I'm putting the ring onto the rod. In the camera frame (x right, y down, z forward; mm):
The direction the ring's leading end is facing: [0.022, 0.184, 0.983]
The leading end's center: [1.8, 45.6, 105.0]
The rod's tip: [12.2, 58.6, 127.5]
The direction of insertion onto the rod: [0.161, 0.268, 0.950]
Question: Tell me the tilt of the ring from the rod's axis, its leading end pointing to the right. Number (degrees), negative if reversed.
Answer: -8
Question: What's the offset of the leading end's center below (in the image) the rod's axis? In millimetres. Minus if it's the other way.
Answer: -6.3
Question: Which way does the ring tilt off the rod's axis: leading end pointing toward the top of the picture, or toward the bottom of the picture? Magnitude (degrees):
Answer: 5 degrees up
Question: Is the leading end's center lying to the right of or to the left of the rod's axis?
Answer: left
